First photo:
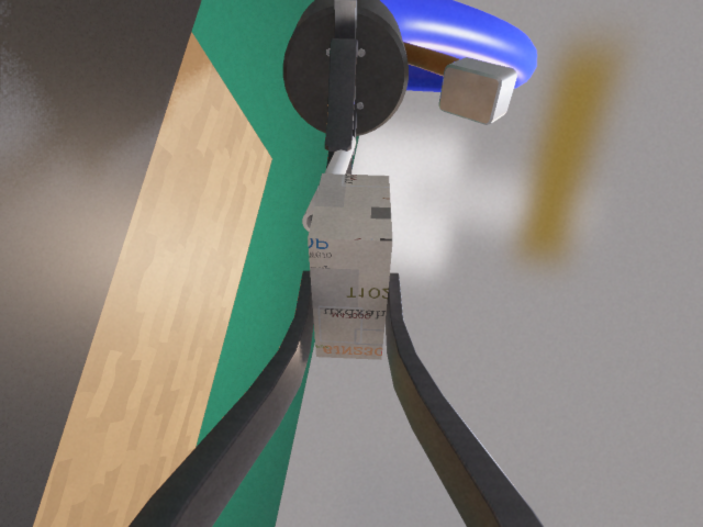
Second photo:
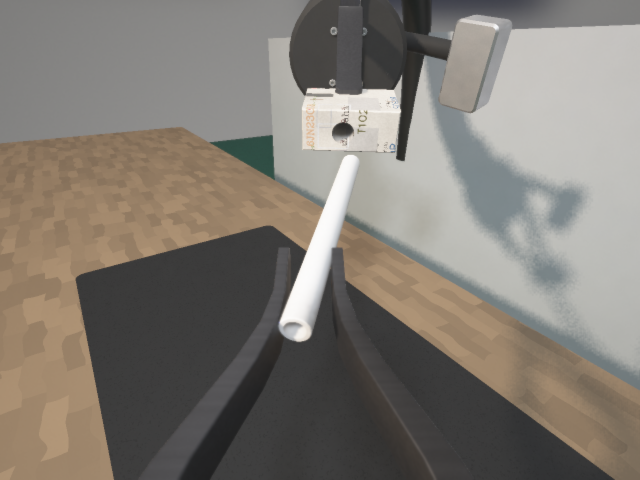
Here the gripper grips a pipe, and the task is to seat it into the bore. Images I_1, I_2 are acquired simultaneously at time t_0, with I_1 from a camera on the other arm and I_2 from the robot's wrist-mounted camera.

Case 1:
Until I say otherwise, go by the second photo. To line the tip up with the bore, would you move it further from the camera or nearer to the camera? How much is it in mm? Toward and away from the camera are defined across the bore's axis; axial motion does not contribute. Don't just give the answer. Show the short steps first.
The second photo: tip at (350, 163), bore at (343, 133)
The first photo: tip at (314, 222), bore at (352, 242)
Let g be the gap along the axis, d the offset away from the second photo's camera, and s the offset to the right in the second photo
s ≈ 3.5 mm
In the second photo it looks 13.0 mm out along the axis: 0.37 g + 0.93 d - 0.03 s = 13.0
In the first photo it looks 5.4 mm out along the axis: 0.6 g + 0.01 d + 0.8 s = 5.4
Solving: g = 4.1 mm, d = 12.4 mm
Answer: nearer, 12.4 mm
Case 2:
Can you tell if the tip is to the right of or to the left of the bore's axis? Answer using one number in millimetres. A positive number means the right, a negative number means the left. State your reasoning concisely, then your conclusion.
Tip at (350, 163), bore at (343, 133)
Gap along the axis ≈ 4.3 mm
Pushed straight in, it lands at (350, 159)
Its miss has a component of 7.8 px to the right
Scale that way ≈ 2.24 px/mm
Offset = 7.8 / 2.24 = 3.5 mm
Answer: +3.5
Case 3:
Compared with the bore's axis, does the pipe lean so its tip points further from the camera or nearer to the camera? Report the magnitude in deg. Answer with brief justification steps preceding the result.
Tip at (350, 163)
50 mm back along its center line: (331, 220)
If it were straight, that would be at (352, 229)
The difference has a component of 7.8 px nearer to the camera
At about 2.39 px/mm, that's 7.8 / 2.39 = 3.3 mm
Its tail end leans asin(3.3 / 50) = 4° that way, so its tip points further from the camera
Answer: further, 4°
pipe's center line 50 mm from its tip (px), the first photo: (335, 171)
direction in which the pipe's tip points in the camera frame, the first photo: [-0.10, 0.52, -0.85]
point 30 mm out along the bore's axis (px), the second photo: (342, 164)
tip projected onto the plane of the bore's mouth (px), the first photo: (313, 230)
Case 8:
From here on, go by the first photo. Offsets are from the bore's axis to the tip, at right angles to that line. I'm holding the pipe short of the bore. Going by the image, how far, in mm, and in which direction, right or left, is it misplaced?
12.6 mm, left
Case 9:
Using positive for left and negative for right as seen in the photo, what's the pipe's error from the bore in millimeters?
+12.6 mm
